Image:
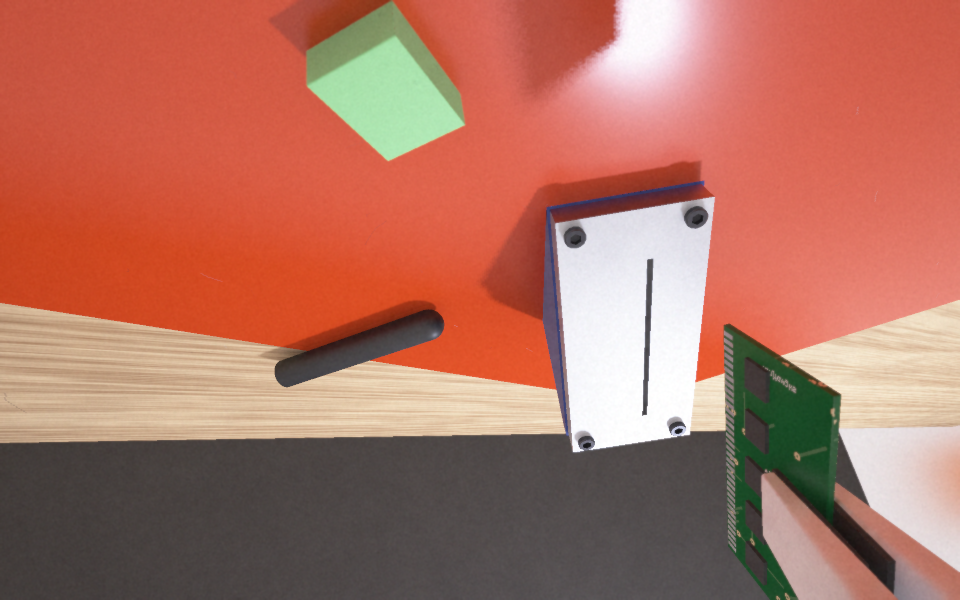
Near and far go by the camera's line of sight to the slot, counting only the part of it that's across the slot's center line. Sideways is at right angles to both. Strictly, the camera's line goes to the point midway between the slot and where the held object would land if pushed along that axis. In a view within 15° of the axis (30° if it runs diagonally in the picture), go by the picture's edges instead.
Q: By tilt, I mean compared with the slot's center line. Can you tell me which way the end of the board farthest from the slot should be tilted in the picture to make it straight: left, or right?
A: Left
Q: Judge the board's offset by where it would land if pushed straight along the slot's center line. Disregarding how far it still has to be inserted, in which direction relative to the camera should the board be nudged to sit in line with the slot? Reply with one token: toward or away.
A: away
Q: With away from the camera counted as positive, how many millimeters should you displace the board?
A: 5 mm
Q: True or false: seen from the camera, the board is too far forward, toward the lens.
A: True
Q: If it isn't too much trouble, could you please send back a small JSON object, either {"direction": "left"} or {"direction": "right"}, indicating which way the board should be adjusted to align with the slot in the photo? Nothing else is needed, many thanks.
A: {"direction": "left"}
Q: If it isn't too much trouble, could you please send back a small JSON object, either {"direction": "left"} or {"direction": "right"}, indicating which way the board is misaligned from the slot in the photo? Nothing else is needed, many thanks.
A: {"direction": "right"}
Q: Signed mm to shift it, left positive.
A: 7 mm
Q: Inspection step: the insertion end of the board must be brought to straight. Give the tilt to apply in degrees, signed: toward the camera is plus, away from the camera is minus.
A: 10°
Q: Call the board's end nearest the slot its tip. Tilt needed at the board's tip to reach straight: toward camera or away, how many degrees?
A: Toward, 10°
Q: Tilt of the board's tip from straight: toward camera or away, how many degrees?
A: Away, 10°
